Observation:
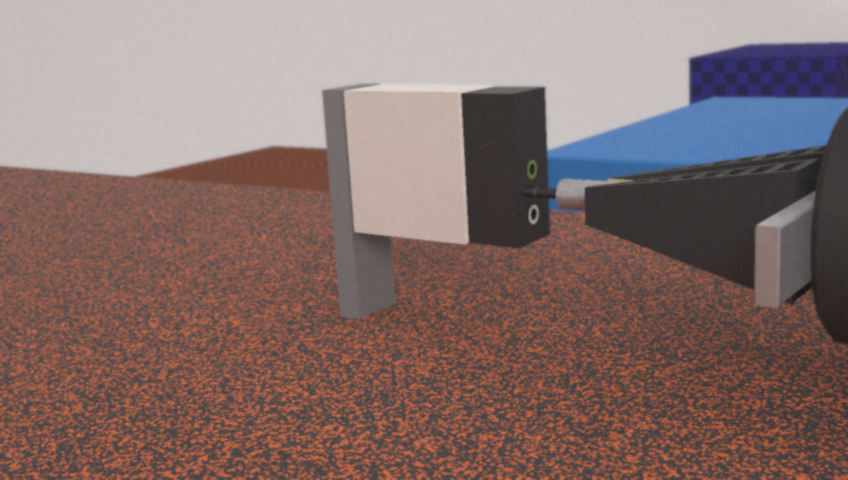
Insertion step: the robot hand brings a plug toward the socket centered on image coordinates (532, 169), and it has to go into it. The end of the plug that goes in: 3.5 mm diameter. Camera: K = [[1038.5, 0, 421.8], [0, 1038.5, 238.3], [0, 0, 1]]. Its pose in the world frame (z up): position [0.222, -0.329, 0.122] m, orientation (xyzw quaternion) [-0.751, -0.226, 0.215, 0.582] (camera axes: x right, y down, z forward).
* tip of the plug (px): (524, 191)
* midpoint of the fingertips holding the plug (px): (599, 200)
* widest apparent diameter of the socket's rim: 12 px
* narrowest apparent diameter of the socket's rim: 6 px
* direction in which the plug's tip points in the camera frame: [-0.84, -0.08, 0.54]
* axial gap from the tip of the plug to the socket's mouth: 4 mm
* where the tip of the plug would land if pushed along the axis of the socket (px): (514, 191)

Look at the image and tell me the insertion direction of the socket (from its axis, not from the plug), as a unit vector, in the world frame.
[-1.00, 0.00, 0.00]

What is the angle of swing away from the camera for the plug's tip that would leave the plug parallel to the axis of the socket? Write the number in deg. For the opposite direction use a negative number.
+3

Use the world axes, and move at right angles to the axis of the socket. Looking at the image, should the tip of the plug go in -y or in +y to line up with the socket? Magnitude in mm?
+y, 12 mm

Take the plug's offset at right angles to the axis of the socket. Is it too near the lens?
Yes

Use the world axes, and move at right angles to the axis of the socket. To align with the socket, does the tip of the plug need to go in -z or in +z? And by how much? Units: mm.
+z, 5 mm
